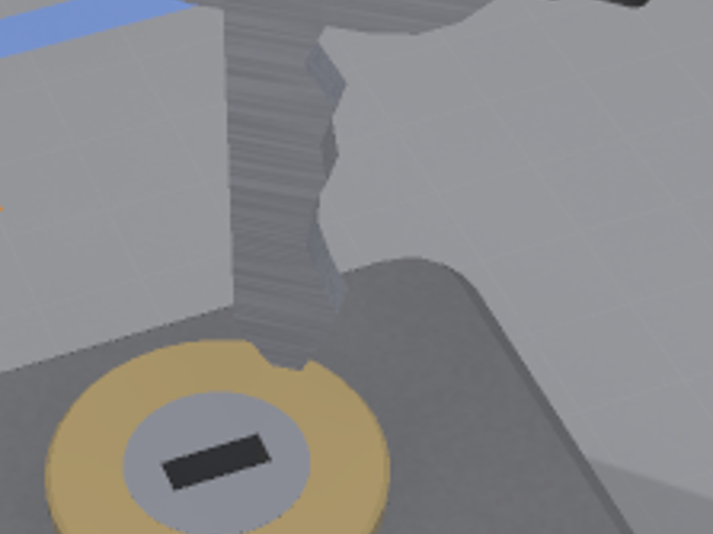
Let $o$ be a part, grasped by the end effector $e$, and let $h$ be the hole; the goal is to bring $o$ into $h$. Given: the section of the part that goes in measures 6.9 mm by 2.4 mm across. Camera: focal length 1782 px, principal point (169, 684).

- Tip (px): (291, 355)
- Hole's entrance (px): (216, 462)
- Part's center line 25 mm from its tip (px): (291, 21)
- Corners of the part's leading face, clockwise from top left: (281, 339), (311, 345), (300, 371), (270, 364)
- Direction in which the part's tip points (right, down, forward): [0.06, 0.57, 0.82]
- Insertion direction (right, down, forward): [0.05, 0.55, 0.84]
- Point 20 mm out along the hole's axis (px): (208, 242)
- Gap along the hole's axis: 8 mm
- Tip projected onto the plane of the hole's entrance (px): (290, 434)
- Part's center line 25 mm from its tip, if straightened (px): (296, 28)
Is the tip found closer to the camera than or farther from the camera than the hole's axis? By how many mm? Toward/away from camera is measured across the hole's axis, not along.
Farther, 2 mm
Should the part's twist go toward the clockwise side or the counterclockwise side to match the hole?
counterclockwise
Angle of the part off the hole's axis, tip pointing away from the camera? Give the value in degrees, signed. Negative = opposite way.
-1
